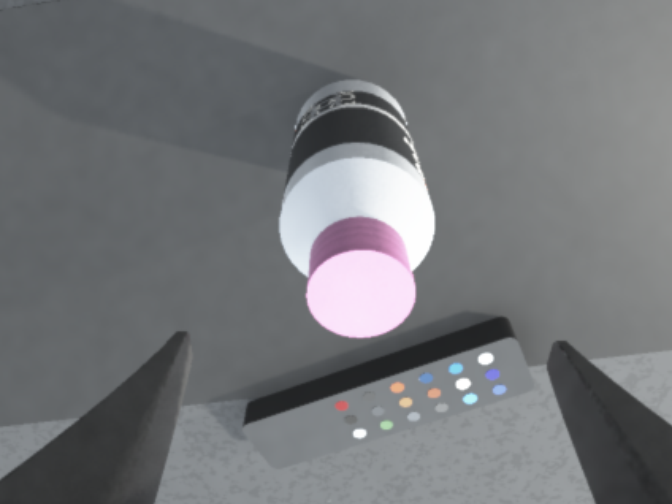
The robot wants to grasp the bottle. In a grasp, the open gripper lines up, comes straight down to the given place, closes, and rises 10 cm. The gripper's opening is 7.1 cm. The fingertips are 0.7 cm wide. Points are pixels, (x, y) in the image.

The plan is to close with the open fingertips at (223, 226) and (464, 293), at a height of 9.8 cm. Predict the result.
It's held firmly, and lifts cleanly.
